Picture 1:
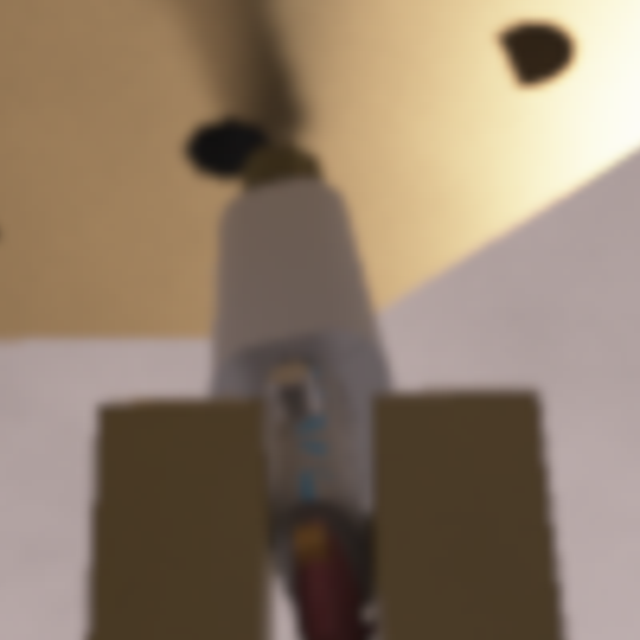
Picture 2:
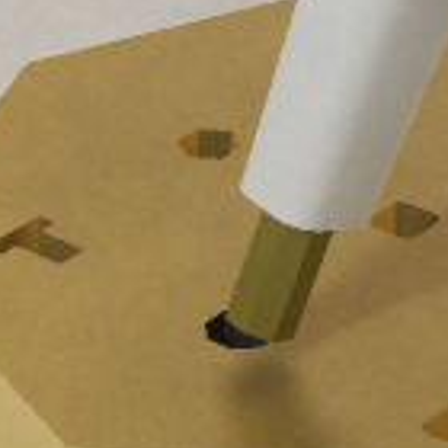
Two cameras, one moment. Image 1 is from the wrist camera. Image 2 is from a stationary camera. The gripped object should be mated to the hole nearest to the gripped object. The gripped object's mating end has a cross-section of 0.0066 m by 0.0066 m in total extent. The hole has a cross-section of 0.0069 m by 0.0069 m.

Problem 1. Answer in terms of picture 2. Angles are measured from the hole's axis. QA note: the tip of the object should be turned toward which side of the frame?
Right

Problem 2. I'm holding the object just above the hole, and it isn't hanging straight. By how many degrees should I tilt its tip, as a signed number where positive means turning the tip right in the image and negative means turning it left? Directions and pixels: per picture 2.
19°

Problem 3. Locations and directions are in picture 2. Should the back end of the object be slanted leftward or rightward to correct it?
It should be slanted leftward.

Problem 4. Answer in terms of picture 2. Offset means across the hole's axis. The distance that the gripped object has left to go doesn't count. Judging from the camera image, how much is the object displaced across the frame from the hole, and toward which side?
1.6 mm toward the right

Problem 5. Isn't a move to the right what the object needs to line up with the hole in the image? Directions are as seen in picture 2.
No

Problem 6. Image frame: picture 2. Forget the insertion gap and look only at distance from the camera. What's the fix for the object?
Move it away from the camera.

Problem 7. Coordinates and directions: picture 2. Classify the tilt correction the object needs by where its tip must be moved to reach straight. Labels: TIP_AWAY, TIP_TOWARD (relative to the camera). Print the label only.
TIP_AWAY

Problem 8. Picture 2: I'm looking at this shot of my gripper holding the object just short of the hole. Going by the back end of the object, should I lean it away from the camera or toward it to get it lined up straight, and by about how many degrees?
Toward the camera, 9°
